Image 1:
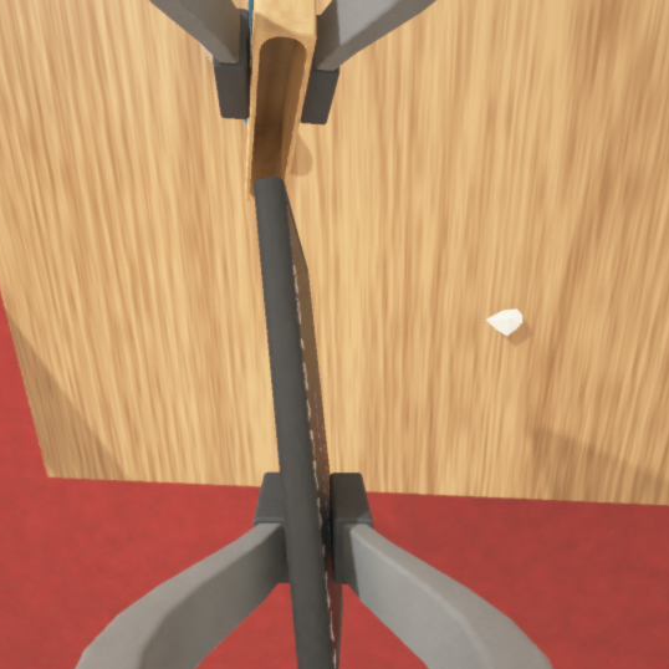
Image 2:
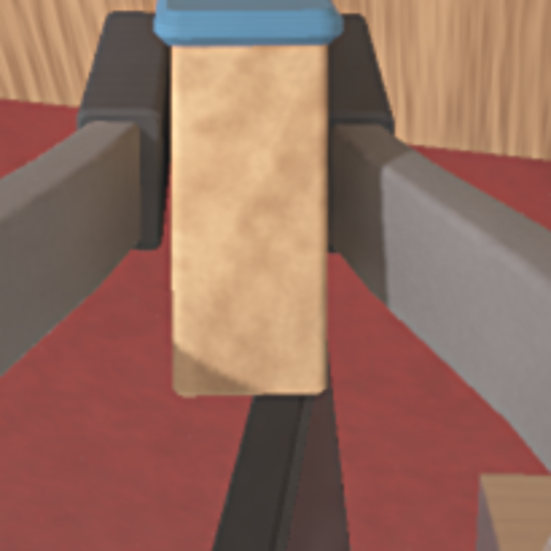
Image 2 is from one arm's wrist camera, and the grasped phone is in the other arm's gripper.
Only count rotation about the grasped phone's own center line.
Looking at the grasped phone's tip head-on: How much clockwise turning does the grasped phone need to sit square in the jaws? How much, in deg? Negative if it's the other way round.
-5
